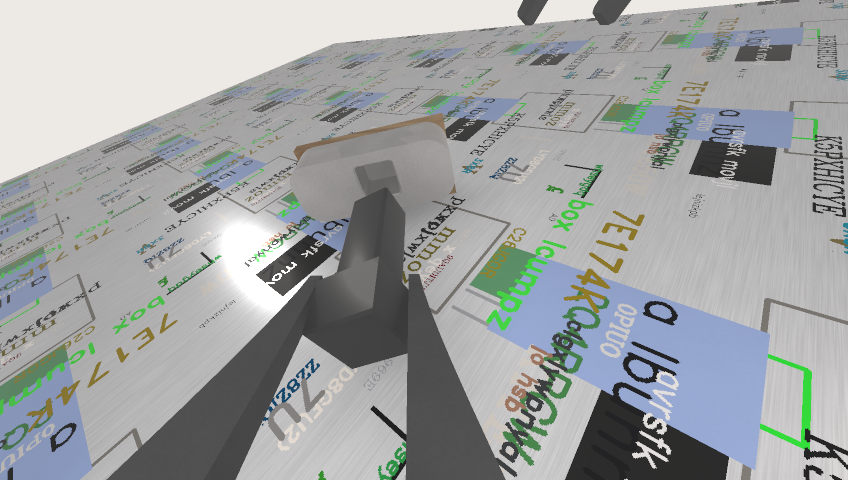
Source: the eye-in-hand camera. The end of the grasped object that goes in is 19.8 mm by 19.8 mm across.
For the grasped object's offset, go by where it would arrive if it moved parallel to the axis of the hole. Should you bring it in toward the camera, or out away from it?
In toward the camera
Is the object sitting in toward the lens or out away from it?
out
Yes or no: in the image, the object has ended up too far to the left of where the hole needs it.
No
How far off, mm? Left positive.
-3 mm
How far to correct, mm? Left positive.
3 mm
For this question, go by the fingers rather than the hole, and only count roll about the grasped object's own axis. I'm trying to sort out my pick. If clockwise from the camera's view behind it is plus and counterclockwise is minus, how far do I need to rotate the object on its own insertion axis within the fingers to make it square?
29°
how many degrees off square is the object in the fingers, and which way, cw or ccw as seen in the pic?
29° ccw
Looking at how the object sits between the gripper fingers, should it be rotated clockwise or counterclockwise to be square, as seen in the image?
Clockwise
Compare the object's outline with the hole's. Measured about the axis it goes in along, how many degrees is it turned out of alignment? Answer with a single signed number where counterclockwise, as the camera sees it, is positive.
+15 degrees
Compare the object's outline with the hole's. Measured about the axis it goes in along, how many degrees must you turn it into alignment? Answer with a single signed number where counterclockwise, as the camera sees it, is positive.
-15 degrees
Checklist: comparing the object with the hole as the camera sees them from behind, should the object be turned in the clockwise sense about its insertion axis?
Yes
